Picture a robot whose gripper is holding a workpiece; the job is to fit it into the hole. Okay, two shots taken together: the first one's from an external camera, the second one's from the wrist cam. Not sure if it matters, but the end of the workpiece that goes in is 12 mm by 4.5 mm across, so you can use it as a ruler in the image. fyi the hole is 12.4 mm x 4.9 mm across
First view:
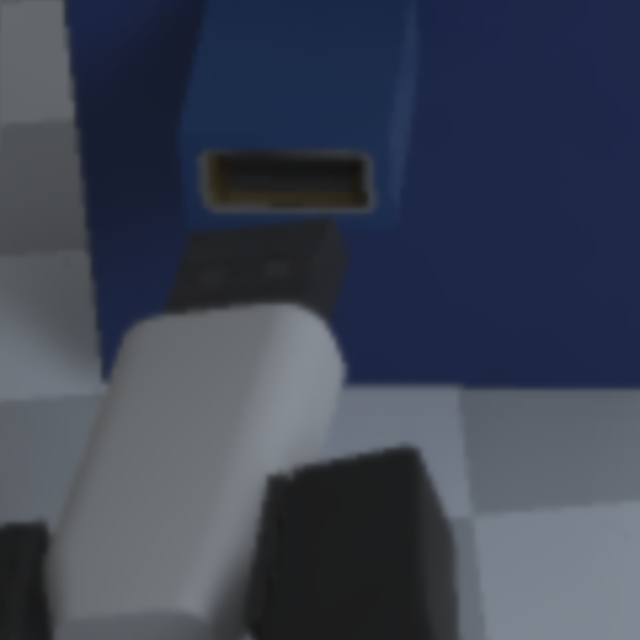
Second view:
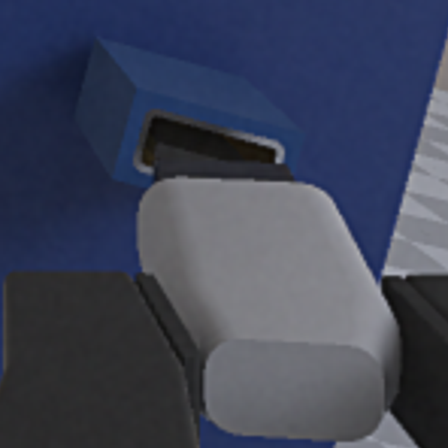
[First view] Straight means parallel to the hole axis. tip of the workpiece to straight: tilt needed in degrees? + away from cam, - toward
+5°
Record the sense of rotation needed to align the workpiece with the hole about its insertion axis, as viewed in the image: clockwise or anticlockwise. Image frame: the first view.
clockwise
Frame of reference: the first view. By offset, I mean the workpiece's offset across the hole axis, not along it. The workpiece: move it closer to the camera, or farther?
Closer
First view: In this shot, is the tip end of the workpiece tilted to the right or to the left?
It's tilted to the right.
